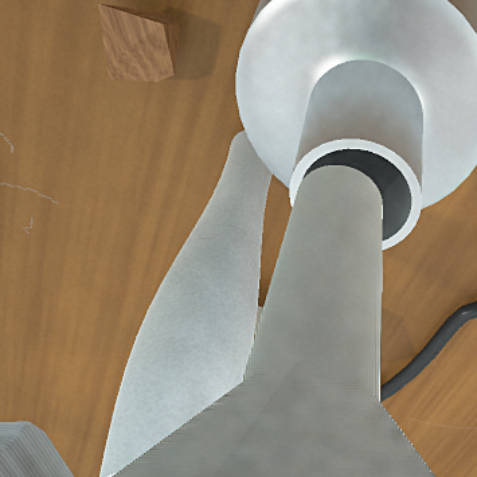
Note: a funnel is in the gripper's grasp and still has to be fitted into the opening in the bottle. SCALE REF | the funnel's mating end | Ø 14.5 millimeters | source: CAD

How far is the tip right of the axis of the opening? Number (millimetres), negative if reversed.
-2.3
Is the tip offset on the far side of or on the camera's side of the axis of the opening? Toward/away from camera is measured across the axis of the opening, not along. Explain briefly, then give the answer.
Tip at (339, 203), opening at (355, 200)
Gap along the axis ≈ 16.9 mm
Pushed straight in, it lands at (349, 138)
Its miss has a component of 59.5 px towards the camera
Scale that way ≈ 5.71 px/mm
Offset = 59.5 / 5.71 = 10.4 mm
So: camera's side
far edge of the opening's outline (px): (349, 244)
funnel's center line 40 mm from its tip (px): (305, 439)
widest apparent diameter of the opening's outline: 113 px
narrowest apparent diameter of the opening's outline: 95 px
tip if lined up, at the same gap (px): (347, 266)
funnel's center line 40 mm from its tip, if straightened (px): (305, 439)
